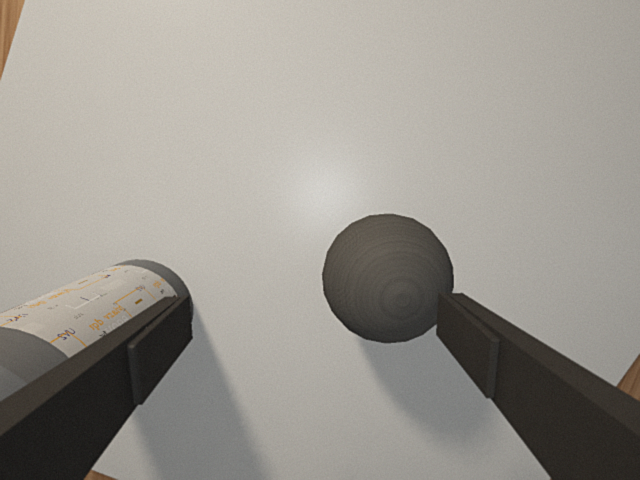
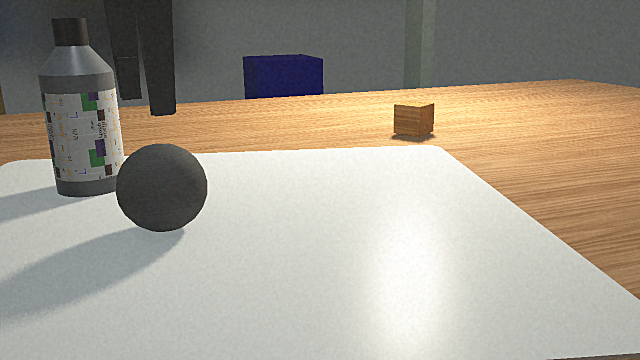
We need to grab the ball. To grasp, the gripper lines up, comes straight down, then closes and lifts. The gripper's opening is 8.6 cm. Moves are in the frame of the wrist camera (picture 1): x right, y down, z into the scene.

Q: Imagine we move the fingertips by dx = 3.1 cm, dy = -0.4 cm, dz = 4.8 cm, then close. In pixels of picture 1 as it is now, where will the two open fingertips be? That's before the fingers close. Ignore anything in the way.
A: [292, 285] and [464, 283]

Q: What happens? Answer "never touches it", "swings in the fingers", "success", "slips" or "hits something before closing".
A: success

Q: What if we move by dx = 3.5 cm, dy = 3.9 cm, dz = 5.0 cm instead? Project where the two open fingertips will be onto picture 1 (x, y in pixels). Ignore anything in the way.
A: [300, 370] and [469, 367]
